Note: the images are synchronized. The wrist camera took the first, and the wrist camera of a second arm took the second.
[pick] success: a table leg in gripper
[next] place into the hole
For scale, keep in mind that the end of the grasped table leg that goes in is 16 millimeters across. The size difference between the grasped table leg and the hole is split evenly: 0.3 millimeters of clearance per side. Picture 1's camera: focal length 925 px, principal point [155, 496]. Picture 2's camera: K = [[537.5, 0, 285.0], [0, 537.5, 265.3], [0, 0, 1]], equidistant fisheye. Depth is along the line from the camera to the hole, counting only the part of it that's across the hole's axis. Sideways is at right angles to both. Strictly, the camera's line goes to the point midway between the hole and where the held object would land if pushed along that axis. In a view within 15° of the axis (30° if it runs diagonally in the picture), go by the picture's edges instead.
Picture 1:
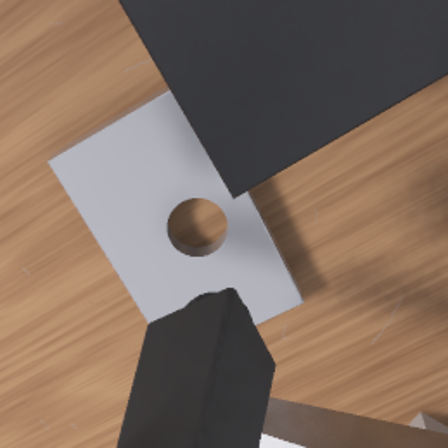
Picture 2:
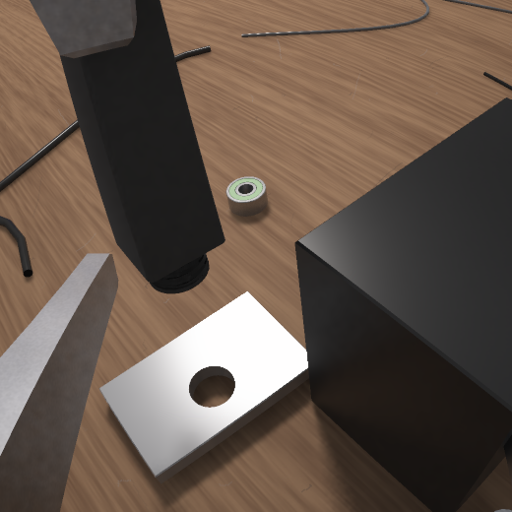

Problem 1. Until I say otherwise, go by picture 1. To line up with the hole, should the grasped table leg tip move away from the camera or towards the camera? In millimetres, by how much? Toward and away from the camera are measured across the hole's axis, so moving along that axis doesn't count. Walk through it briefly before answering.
Picture 1: tip at [216, 324], hole at [197, 228]
Picture 2: tip at [178, 272], hole at [211, 386]
Let g be the gap along the axis, d the offset away from picture 1's camera, and s the offset to the right in picture 1
s ≈ 5.2 mm
In picture 1 it looks 19.5 mm out along the axis: 0.36 g + 0.93 d - 0.03 s = 19.5
In picture 2 it looks 28.7 mm out along the axis: 0.52 g + 0.22 d - 0.83 s = 28.7
Solving: g = 65.2 mm, d = -4.1 mm
Answer: away, 4.1 mm
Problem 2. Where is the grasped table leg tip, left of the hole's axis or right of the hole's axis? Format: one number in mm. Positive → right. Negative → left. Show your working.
Tip at [216, 324], hole at [197, 228]
Gap along the axis ≈ 65.9 mm
Pushed straight in, it lands at [216, 212]
Its miss has a component of 19.2 px right
Scale that way ≈ 3.69 px/mm
Offset = 19.2 / 3.69 = 5.2 mm
Answer: 5.2
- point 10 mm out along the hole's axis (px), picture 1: [196, 242]
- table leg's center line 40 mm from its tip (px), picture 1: [193, 425]
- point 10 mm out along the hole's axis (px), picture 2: [206, 371]
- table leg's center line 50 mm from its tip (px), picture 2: [122, 85]
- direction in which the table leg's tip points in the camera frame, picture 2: [0.10, 0.73, 0.68]
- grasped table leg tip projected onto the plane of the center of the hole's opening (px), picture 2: [225, 397]
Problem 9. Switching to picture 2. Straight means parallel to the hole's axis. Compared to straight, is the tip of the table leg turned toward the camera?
Yes
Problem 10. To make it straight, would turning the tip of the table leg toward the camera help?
No
